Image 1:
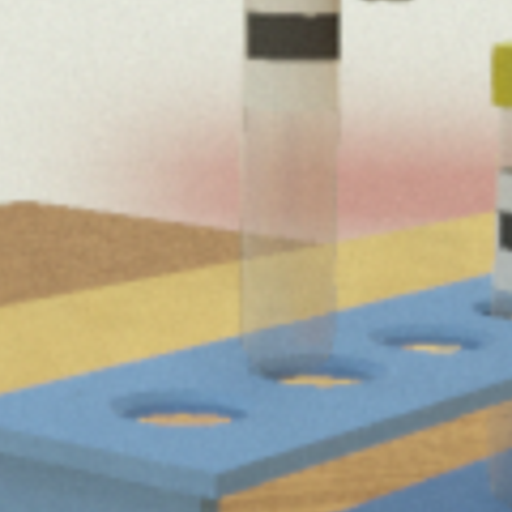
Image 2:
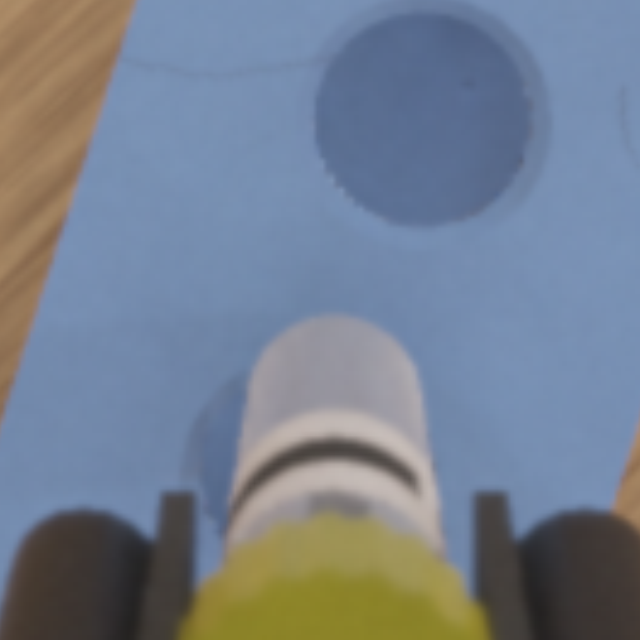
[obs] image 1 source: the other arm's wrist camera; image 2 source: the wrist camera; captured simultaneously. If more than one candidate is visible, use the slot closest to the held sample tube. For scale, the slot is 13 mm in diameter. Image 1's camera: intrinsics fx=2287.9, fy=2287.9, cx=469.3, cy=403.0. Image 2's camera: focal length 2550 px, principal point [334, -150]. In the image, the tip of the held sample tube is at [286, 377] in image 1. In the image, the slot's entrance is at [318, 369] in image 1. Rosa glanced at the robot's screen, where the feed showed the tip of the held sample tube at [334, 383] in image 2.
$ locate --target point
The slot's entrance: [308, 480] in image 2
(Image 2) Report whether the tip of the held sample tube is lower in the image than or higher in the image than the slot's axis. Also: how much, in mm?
5.8 mm higher

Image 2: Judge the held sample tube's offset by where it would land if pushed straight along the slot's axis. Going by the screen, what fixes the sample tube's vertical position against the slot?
Bring it lower

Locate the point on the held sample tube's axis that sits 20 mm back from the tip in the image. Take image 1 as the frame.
[289, 189]

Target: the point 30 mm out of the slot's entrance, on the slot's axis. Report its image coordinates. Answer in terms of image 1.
[323, 90]

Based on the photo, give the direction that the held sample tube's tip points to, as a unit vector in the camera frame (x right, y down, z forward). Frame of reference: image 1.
[-0.03, 0.97, 0.23]

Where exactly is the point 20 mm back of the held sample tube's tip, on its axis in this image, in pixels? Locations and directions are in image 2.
[334, 469]

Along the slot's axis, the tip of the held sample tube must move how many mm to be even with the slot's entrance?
0.2 mm

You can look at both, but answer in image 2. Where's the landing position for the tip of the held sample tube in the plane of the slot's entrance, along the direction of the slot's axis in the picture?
[334, 383]

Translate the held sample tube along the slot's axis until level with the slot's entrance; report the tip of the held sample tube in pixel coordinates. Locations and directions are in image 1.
[286, 379]

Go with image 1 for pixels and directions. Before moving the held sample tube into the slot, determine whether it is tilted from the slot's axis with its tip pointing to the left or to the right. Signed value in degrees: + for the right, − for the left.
0
